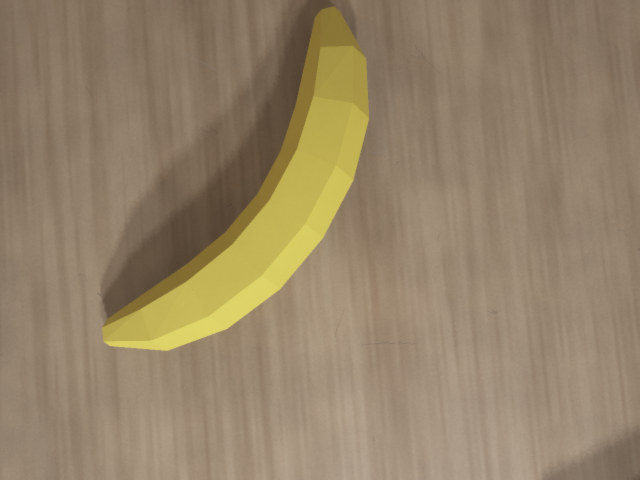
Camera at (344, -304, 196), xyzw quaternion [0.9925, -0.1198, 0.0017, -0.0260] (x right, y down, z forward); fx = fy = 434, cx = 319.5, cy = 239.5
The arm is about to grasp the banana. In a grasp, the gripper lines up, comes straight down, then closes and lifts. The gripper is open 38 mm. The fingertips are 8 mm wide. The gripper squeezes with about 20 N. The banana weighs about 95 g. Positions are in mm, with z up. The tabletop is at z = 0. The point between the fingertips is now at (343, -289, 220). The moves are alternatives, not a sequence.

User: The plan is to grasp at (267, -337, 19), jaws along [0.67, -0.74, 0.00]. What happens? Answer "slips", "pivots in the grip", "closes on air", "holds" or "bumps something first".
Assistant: closes on air

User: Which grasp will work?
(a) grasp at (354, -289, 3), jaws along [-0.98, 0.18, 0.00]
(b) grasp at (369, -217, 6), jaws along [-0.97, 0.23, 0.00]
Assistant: (b)

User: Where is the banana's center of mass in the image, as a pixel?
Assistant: (272, 204)

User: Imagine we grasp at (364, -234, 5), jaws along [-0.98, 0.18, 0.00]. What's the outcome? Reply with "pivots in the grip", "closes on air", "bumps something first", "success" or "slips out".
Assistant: success

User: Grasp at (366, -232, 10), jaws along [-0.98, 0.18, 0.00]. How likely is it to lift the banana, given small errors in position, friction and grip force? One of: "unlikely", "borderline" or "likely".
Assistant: likely

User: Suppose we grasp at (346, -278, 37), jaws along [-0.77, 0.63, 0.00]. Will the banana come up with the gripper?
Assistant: No.
